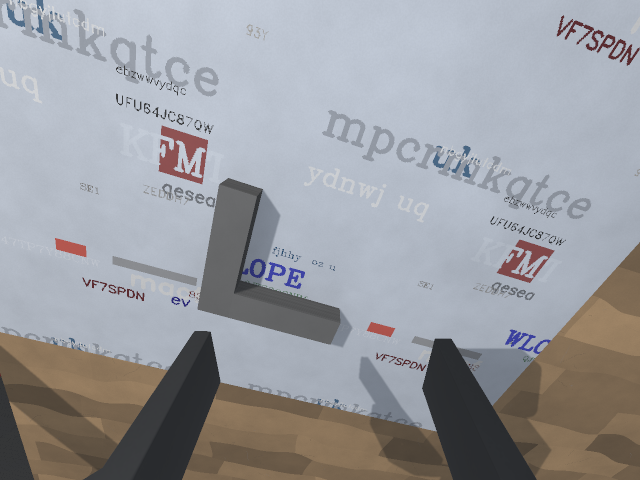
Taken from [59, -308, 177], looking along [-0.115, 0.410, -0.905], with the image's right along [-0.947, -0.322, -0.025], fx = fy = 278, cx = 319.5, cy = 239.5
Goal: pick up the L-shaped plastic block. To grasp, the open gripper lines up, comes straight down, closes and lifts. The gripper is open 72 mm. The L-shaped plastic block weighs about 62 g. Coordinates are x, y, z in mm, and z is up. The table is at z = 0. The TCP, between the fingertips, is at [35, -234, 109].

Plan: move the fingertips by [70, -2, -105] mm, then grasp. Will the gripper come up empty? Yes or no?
No
